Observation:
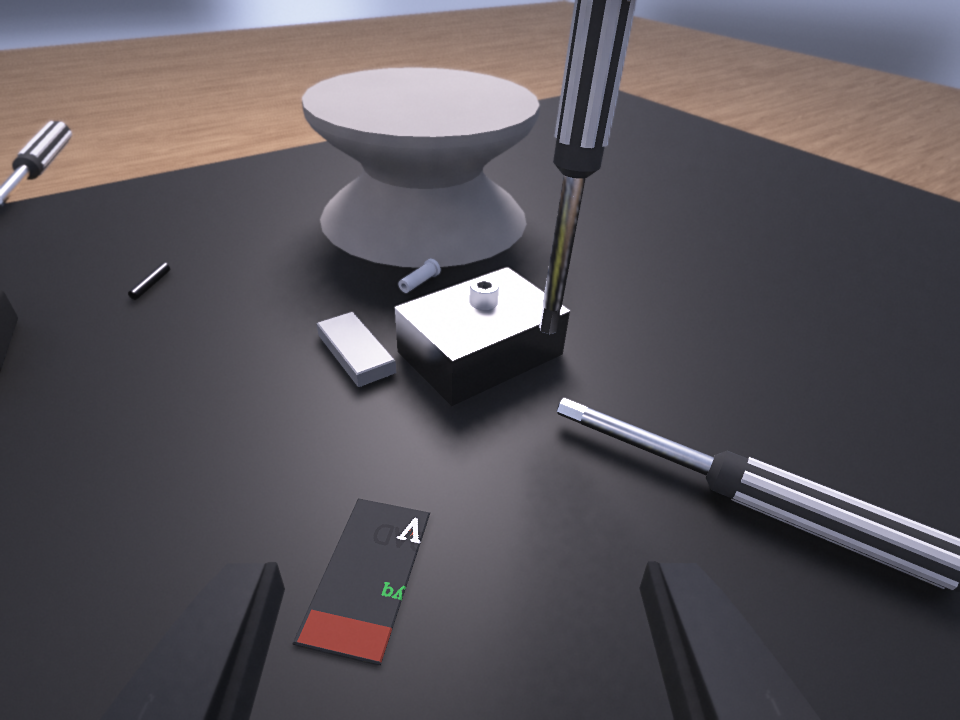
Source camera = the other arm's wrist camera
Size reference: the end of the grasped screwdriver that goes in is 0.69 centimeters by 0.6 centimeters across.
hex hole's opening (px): [484, 285]
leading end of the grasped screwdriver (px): [547, 330]
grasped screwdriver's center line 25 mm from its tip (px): [558, 267]
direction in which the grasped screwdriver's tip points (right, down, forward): [-0.08, 0.82, 0.57]
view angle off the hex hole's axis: 58°

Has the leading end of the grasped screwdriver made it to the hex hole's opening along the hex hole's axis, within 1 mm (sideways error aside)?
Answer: no
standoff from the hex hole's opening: 3.6 mm
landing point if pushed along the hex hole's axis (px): [546, 338]
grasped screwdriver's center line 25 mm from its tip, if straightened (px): [556, 270]

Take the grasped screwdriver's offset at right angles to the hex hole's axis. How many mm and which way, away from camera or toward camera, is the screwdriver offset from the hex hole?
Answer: 32.9 mm toward the camera.

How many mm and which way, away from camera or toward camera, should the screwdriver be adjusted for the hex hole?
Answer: 32.9 mm away from the camera.

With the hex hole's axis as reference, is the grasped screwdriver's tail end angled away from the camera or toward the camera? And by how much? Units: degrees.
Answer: 5° away

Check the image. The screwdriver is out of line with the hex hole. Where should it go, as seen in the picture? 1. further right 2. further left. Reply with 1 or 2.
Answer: 2

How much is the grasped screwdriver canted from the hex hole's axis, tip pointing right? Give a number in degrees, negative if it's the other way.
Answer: -2

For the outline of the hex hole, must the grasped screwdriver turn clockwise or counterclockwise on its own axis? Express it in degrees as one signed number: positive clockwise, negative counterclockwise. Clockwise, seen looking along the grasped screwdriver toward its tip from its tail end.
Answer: -7
